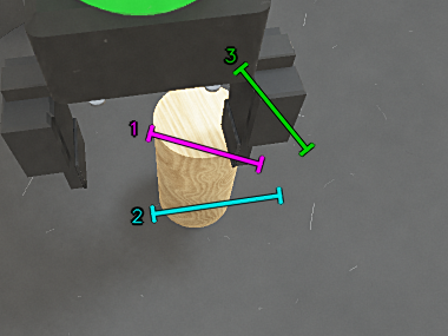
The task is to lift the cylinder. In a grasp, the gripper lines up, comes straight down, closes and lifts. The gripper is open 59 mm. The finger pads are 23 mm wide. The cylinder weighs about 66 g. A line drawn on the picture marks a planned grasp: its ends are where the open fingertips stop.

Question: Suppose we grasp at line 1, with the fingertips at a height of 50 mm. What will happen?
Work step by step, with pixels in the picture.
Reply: Open fingertips: (150, 133) and (260, 164)
Way in: clear.
The fingers overlap it by 27 mm from their tips.
Width at the pads: 42 mm
Once gripped, the pads press on it head-on.
Weight: about 66 g
Center of mass: (196, 162), 2 mm horizontally from the middle of where it's gripped
The pads can hold that.
Answer: It's held firmly, and lifts cleanly.
